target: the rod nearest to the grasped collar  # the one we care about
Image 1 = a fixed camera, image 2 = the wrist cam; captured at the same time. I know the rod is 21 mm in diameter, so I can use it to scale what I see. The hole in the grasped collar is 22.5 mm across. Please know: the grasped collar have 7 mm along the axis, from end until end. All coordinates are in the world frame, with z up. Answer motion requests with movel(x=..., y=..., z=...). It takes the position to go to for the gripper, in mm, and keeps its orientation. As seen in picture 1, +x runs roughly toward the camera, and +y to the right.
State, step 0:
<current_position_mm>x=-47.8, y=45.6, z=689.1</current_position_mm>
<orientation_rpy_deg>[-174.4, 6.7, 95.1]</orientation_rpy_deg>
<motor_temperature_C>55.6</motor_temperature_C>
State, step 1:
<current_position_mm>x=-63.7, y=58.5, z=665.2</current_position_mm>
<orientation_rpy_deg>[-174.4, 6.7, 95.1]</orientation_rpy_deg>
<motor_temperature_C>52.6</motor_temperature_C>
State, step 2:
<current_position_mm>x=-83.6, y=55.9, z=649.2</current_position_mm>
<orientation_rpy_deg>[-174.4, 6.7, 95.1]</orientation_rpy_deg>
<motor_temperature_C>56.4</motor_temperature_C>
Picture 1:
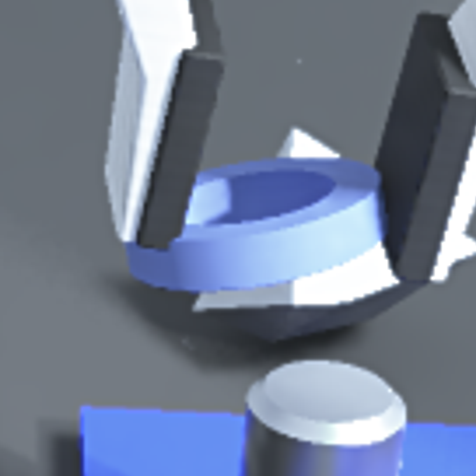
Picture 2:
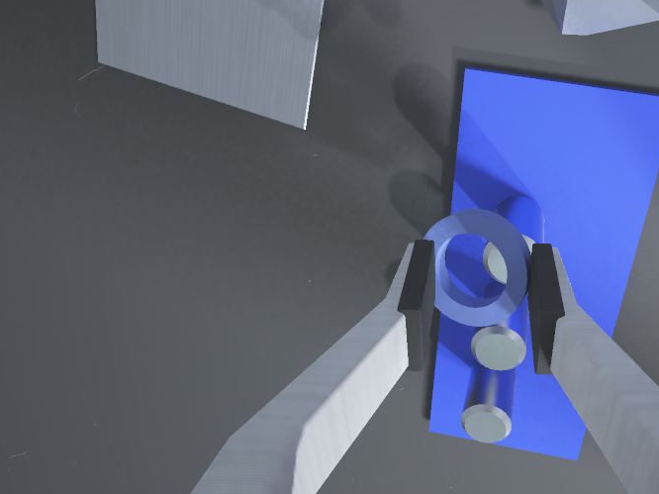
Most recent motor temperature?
56.4 C

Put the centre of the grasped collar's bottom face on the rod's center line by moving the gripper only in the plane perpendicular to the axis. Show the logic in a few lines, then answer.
Now at x=-83.6, y=55.9, z=649.2
Move by x=7.9, y=10.3, z=0.0
x: -83.6 + 7.9 = -75.7
y: 55.9 + 10.3 = 66.2
z: 649.2 + 0.0 = 649.2
Answer: movel(x=-75.7, y=66.2, z=649.2)
